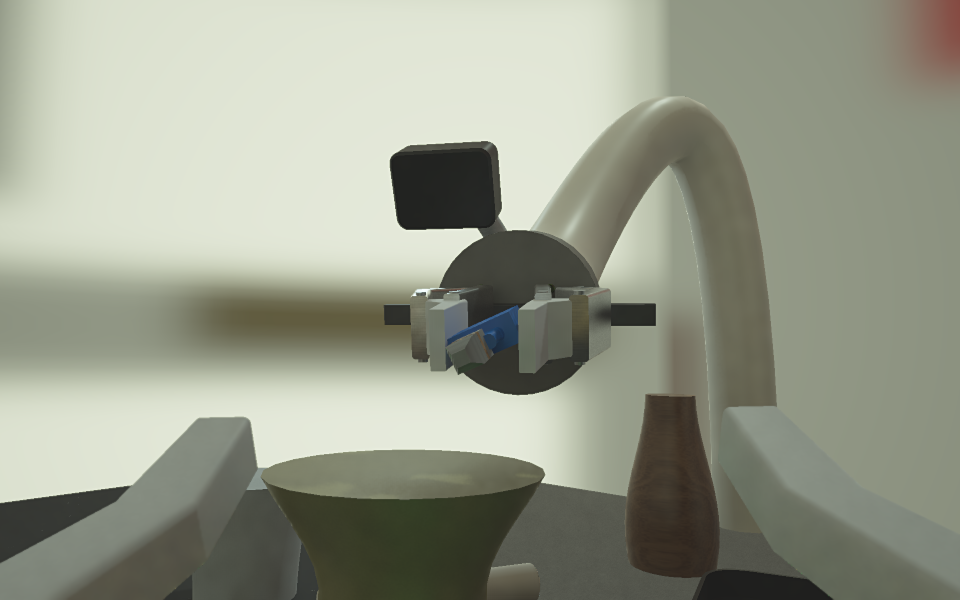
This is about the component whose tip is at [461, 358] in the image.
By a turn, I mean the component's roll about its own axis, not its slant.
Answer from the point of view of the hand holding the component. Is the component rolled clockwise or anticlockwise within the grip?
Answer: Clockwise
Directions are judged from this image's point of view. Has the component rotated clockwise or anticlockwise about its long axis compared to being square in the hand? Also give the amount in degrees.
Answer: 24 deg anticlockwise
